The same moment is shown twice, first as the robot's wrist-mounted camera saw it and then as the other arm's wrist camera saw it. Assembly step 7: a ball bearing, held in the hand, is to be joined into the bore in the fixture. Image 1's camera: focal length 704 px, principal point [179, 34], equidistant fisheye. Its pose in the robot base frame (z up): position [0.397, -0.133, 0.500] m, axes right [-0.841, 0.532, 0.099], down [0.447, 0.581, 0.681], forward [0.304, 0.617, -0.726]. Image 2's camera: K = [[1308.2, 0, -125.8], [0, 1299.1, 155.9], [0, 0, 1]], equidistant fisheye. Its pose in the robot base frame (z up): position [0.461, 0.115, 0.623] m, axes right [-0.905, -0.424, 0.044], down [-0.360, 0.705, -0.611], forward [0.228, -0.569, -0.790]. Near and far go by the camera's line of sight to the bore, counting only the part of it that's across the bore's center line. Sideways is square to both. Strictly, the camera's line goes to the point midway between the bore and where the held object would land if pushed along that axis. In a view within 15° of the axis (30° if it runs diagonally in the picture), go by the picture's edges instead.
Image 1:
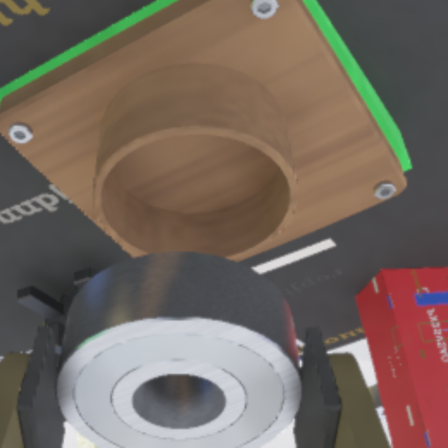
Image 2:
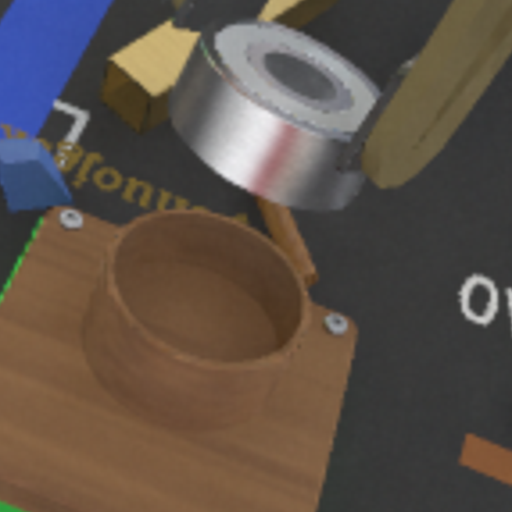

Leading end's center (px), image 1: [179, 335]
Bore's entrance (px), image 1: [195, 203]
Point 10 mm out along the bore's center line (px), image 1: [196, 243]
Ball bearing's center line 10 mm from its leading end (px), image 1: [179, 382]
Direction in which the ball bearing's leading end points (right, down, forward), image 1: [0.01, -0.38, 0.93]
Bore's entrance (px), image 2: [209, 284]
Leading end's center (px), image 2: [264, 141]
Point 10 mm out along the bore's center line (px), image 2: [226, 247]
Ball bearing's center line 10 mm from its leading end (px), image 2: [289, 95]
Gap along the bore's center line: 32.2 mm
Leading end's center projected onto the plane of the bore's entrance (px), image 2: [210, 267]
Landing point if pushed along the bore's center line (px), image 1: [179, 193]
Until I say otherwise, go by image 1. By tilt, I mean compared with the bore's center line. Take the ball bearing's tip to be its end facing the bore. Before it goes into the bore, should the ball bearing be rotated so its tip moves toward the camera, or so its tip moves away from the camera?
It should be rotated so its tip moves toward the camera.
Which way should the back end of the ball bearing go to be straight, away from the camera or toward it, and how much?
Away from the camera, 12 degrees.
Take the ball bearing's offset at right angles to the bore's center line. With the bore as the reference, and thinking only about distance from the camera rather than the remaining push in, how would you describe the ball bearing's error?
Closer to the camera than the target
